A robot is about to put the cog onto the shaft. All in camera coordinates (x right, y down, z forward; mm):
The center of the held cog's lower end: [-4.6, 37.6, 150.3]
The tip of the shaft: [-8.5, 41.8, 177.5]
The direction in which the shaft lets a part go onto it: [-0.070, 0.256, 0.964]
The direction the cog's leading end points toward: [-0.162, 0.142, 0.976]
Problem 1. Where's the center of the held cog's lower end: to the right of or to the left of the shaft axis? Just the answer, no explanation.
Right
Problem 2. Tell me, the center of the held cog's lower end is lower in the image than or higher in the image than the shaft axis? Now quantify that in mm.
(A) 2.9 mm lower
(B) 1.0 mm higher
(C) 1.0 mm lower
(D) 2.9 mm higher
A
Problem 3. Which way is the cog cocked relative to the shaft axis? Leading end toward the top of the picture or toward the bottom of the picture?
Up
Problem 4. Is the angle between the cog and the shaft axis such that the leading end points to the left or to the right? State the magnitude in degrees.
Left, 5 degrees
